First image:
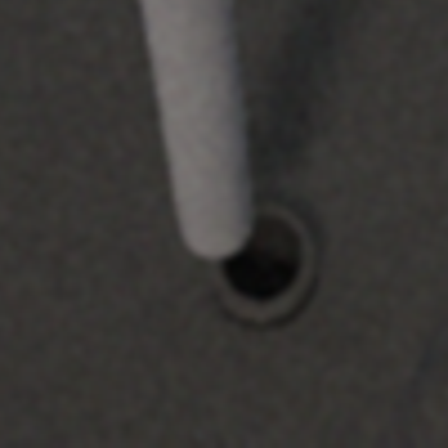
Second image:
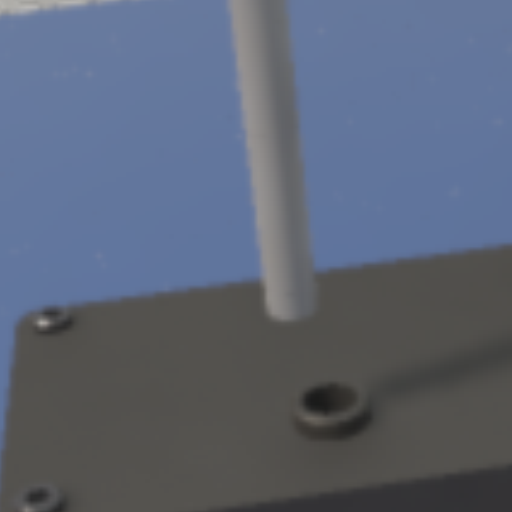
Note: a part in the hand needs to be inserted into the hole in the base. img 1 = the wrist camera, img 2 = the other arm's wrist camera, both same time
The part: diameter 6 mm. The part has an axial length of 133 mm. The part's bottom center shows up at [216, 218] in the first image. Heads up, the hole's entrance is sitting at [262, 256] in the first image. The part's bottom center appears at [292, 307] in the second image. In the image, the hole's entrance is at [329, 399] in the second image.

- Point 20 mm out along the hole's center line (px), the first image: [248, 157]
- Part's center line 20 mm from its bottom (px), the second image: [275, 152]
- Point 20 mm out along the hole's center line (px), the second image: [314, 255]
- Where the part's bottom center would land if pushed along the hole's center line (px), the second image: [303, 396]
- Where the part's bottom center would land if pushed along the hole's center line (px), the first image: [227, 278]

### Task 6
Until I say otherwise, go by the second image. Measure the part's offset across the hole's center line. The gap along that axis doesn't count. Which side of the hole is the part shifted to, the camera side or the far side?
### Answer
The far side, 1 mm.

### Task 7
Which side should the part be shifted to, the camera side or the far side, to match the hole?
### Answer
The camera side, 1 mm.
